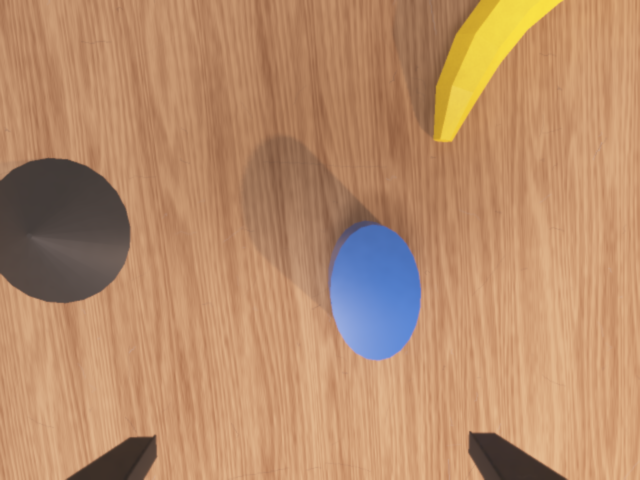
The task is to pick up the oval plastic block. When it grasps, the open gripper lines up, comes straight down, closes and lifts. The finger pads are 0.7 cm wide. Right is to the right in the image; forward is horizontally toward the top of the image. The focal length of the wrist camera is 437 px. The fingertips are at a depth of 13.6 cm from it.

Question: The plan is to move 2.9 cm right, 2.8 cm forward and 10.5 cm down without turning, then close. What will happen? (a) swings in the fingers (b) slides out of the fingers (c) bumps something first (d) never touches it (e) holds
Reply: e
